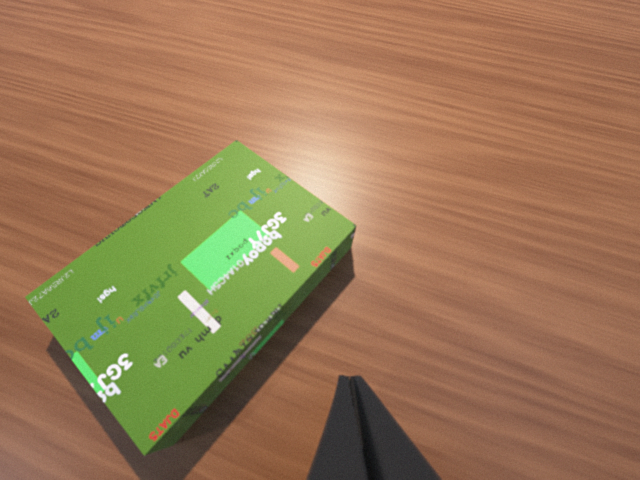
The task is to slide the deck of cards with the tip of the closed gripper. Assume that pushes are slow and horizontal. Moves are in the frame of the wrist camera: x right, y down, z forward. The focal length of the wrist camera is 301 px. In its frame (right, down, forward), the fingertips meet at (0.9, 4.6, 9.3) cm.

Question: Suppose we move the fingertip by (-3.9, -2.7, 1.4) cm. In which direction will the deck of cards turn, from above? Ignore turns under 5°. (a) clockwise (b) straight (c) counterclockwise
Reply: b
